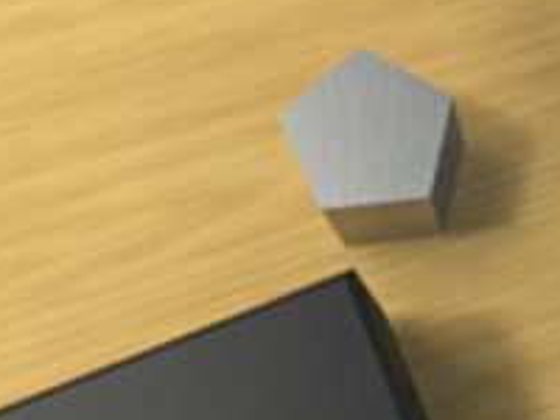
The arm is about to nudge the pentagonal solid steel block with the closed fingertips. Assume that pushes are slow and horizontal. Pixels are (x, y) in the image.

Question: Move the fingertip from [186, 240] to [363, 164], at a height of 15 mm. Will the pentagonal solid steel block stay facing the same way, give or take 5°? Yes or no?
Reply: Yes
